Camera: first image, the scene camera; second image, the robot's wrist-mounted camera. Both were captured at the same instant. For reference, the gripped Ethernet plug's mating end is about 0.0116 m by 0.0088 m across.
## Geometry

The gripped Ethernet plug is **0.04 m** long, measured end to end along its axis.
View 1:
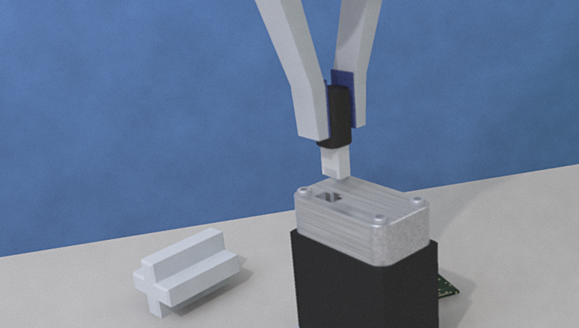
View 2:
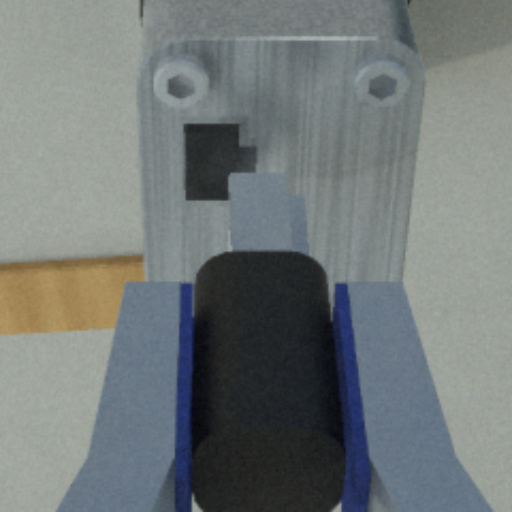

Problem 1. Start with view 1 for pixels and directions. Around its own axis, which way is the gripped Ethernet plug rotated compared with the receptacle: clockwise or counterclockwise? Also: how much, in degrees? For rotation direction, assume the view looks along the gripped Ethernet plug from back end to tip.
0°

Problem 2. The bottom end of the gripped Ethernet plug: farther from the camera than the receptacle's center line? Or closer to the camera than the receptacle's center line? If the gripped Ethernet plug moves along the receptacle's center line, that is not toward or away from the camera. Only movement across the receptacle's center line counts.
Farther
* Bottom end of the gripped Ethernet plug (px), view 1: (336, 175)
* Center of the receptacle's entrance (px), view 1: (328, 197)
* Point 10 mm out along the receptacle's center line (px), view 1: (327, 176)
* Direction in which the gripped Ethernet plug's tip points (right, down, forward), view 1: [0.08, 0.94, 0.34]
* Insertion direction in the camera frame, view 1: [0.08, 0.94, 0.34]
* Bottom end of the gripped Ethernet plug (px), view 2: (257, 210)
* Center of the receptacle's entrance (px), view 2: (211, 162)
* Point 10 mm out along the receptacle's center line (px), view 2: (211, 212)
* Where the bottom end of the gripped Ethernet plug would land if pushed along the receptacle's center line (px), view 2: (255, 164)
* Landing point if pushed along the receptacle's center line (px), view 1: (337, 193)
